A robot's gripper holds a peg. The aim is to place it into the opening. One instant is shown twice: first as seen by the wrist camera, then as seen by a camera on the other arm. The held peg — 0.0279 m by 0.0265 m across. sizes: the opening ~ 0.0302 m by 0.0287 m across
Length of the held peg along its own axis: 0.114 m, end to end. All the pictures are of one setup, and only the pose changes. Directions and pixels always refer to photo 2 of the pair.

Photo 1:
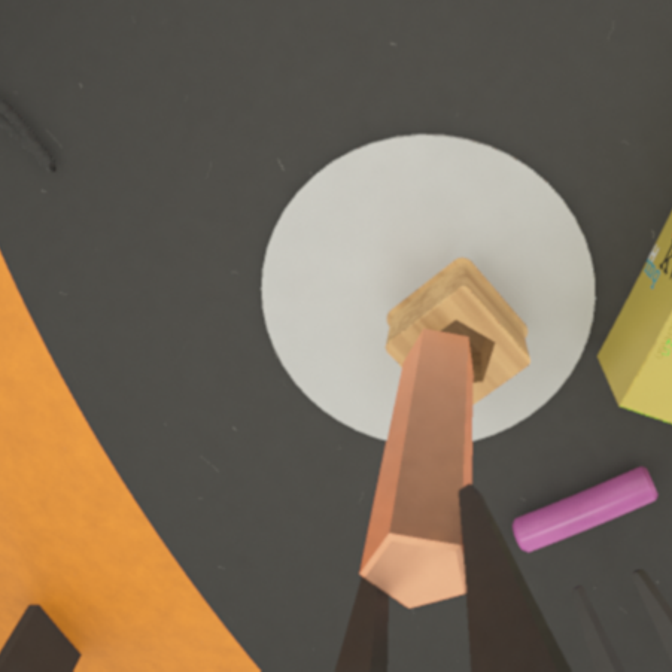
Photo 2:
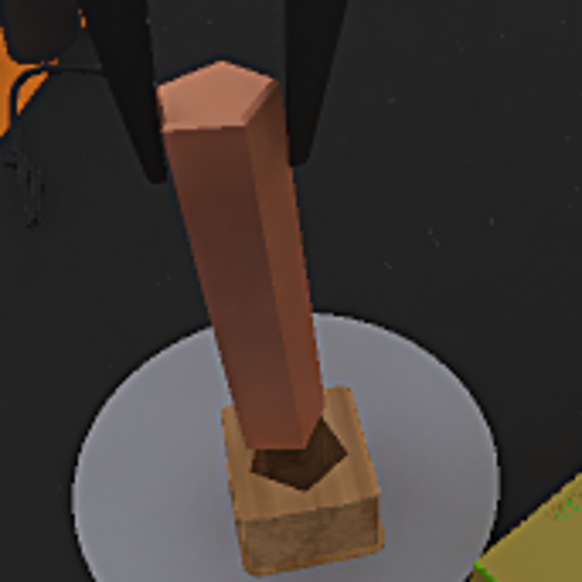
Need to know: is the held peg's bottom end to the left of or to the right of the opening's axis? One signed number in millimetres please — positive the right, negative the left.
-4.1
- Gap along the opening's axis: 7.8 mm

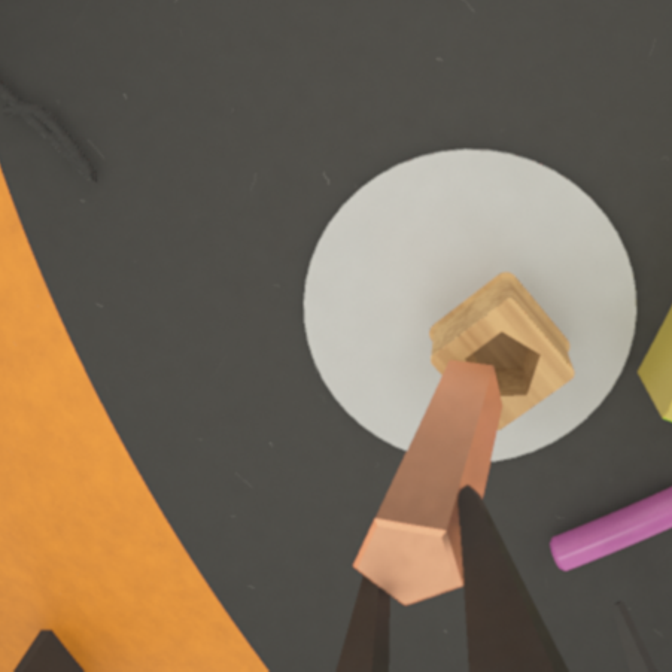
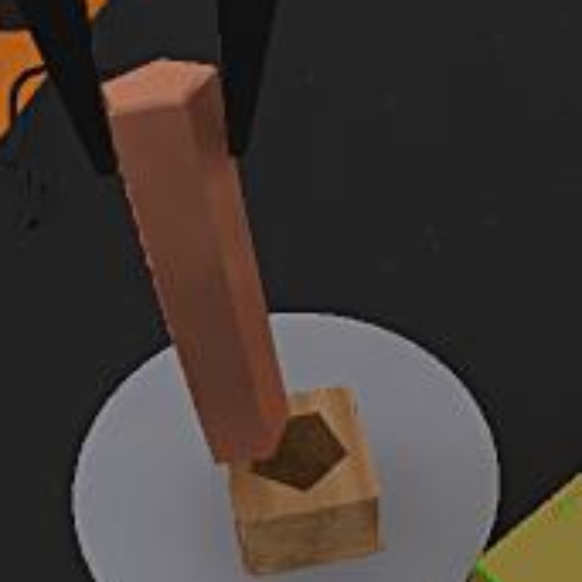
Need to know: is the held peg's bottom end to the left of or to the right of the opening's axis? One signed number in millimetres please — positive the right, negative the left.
-14.6
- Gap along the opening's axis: 7.1 mm

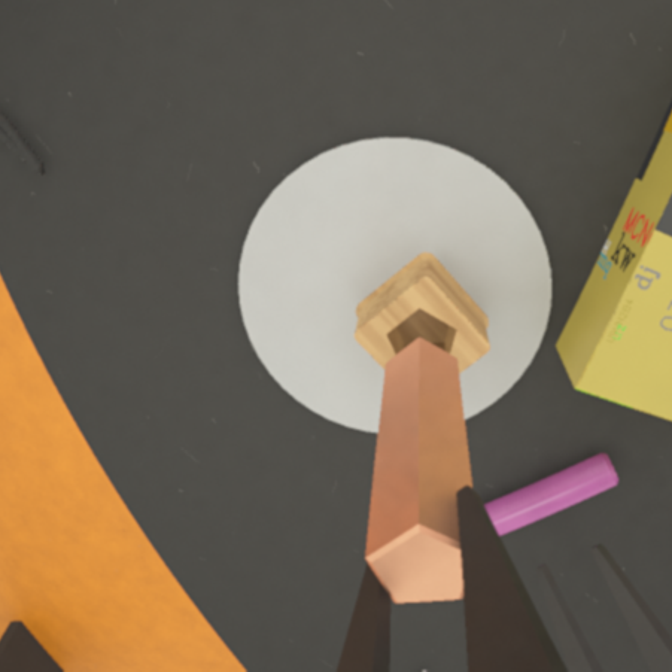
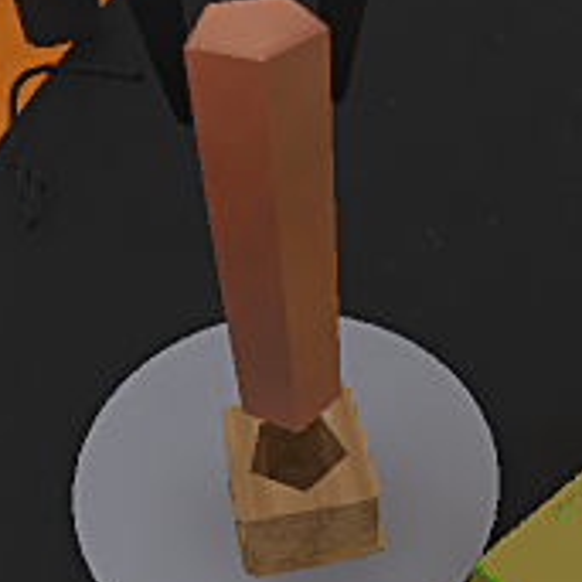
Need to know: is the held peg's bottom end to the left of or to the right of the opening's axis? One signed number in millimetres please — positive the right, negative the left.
0.0
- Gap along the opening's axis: 26.5 mm

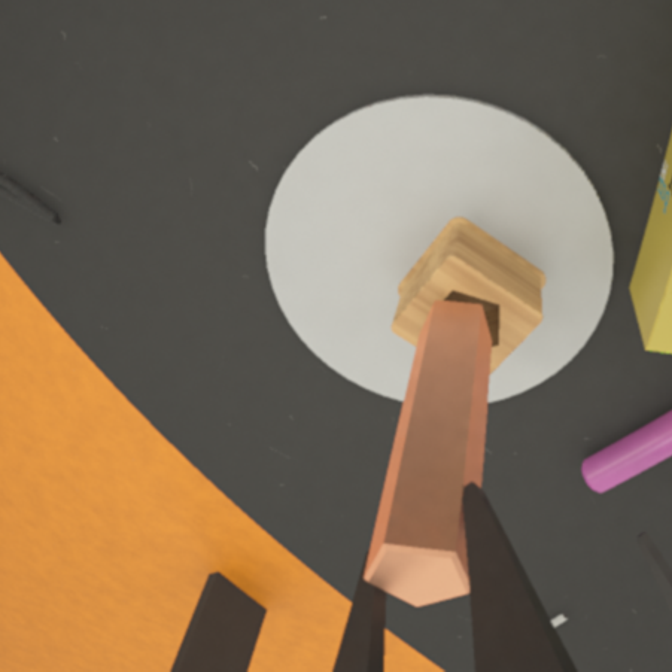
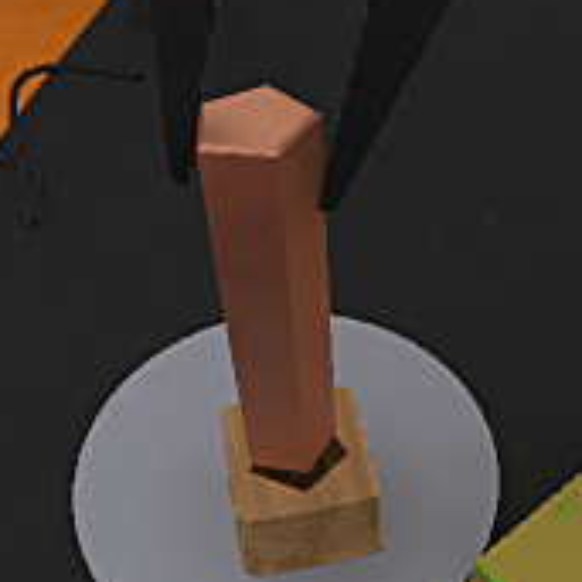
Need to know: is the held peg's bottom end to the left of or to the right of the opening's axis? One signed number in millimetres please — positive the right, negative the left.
-2.0
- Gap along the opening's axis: 2.4 mm
